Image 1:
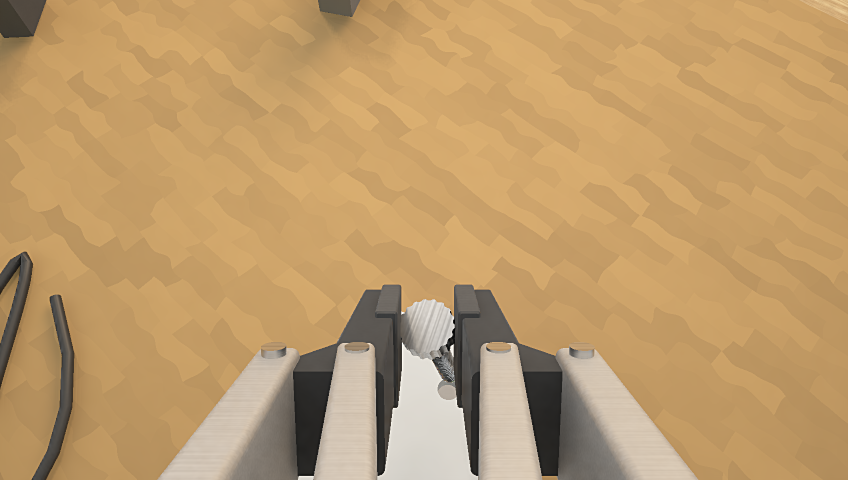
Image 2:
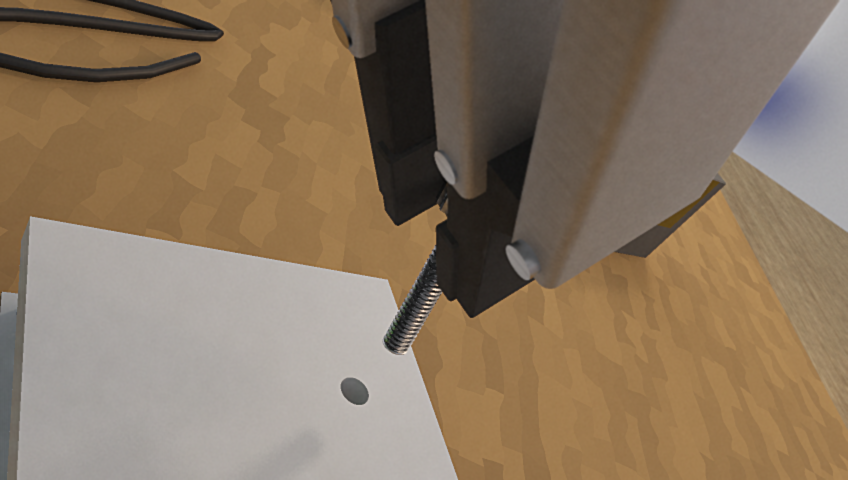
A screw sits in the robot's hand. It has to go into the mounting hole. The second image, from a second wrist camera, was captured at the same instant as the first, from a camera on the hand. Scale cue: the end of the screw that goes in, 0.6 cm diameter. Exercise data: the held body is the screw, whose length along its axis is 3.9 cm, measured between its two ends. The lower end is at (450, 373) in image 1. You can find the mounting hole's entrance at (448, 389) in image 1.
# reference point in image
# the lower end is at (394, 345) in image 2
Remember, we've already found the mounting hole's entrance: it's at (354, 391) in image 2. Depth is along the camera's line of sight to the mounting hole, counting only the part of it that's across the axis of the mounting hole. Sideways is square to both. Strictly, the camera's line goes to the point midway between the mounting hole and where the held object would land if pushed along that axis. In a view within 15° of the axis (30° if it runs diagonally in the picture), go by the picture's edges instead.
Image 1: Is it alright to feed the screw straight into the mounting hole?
No. Swing the screw's tail end 11° to the right, pivoting on its lower end. Then guide it straight in.
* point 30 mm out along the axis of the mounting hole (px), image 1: (451, 358)
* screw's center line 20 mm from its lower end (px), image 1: (439, 351)
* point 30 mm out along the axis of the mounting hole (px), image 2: (428, 308)
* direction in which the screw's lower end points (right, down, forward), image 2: [-0.43, 0.78, 0.44]
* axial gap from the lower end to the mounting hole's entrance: 17.3 mm
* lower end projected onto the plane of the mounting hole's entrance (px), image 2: (353, 391)
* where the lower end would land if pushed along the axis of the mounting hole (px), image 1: (448, 390)
